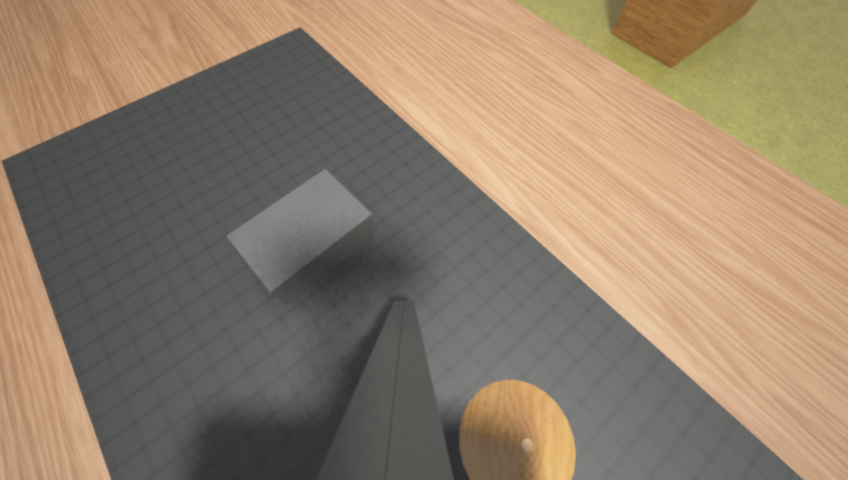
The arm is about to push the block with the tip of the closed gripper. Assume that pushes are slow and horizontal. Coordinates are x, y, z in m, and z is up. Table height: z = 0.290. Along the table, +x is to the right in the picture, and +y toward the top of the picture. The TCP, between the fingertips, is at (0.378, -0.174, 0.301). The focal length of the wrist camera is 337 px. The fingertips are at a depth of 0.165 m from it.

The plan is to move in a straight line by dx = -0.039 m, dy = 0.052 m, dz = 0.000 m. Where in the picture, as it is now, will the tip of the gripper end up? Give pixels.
(337, 219)

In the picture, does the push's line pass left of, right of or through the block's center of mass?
Right of it

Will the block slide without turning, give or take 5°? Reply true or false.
false

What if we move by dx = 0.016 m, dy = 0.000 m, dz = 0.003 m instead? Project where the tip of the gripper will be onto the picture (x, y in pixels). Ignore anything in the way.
(437, 310)

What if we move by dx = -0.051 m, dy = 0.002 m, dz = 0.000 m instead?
(301, 308)

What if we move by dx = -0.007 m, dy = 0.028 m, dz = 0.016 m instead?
(390, 245)

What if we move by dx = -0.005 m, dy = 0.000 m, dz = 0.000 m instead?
(394, 312)

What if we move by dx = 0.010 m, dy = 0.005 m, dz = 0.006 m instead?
(425, 298)
